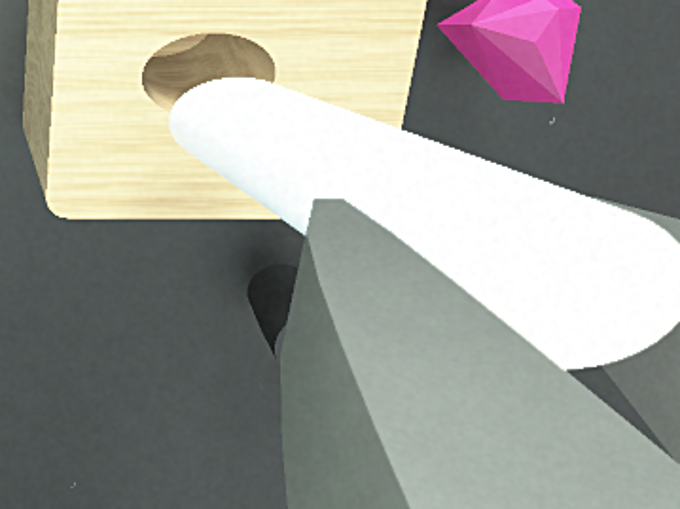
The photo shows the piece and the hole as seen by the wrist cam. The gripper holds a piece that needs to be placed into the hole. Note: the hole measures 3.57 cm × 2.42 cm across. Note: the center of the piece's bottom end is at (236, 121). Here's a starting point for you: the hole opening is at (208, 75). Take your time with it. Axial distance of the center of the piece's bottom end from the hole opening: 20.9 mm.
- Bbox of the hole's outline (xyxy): [141, 33, 275, 117]
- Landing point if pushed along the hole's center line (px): (209, 90)

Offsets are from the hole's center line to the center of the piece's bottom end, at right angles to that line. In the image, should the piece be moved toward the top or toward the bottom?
Top

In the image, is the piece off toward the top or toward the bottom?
Bottom

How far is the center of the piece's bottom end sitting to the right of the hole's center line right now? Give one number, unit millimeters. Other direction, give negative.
0.6

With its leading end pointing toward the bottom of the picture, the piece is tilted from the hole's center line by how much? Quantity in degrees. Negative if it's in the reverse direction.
12
